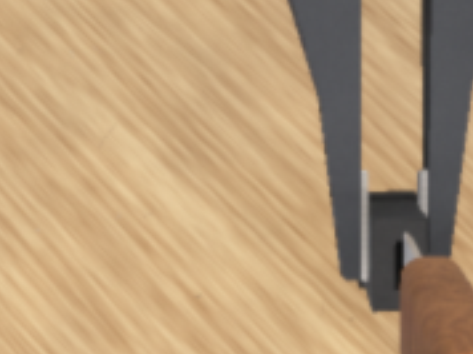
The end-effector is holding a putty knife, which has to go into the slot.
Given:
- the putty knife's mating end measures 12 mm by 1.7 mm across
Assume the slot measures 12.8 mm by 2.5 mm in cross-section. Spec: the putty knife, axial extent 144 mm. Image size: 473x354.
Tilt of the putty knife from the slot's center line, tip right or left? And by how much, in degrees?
1.0 deg right
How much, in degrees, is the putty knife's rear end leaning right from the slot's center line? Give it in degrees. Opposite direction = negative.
-1.0
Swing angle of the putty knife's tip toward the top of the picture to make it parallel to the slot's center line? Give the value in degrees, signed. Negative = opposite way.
-0.1
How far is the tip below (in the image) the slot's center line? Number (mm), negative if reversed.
-5.3
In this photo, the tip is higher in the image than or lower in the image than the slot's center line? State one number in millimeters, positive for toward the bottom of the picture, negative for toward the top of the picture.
-5.3
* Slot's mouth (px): (399, 265)
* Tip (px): (405, 256)
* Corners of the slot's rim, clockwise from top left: (395, 241), (404, 241), (404, 289), (394, 289)
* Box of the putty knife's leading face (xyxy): [403, 233, 407, 279]
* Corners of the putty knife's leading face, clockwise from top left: (404, 233), (407, 233), (407, 279), (403, 279)
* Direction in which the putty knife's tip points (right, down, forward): [0.04, -0.26, 0.96]
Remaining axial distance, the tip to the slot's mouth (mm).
Unclear from nearly end-on: probably 0 to 28 mm. A side view would help.
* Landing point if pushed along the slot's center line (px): (400, 245)
